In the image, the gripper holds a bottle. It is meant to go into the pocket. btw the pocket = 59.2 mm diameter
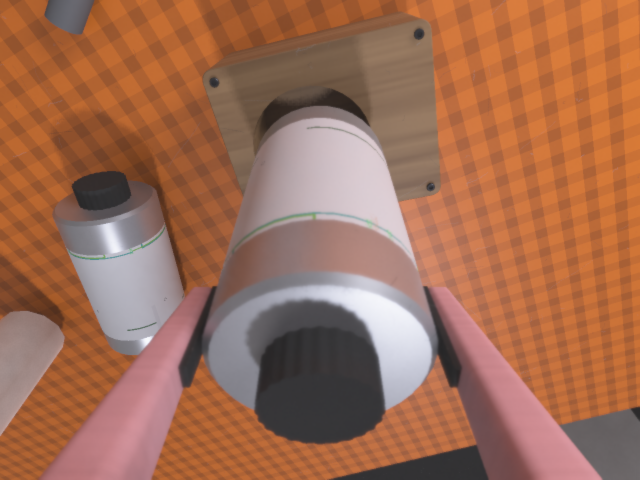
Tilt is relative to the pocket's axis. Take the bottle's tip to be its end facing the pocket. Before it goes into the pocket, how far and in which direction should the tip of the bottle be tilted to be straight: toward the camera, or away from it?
4.4° away from the camera

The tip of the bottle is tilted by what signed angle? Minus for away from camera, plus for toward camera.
+4.4°
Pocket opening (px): (313, 148)
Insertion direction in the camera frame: [0.00, -0.54, 0.84]

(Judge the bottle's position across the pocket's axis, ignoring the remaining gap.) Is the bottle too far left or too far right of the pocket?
right

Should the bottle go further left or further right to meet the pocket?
left
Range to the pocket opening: 20.3 cm
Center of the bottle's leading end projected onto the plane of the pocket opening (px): (319, 152)
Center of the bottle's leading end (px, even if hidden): (319, 168)
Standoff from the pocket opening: 20.3 mm
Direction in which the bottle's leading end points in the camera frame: [0.00, -0.60, 0.80]
